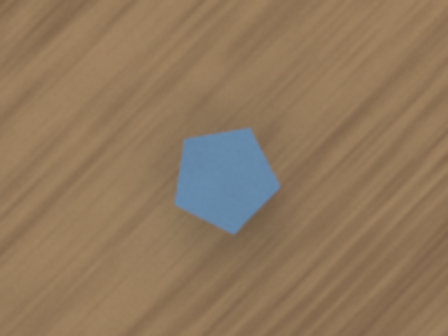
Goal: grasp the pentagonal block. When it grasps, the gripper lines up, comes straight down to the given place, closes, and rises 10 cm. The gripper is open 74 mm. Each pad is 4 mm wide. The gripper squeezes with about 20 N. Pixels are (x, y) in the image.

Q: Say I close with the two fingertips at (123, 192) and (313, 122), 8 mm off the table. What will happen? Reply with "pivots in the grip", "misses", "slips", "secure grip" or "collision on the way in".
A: secure grip
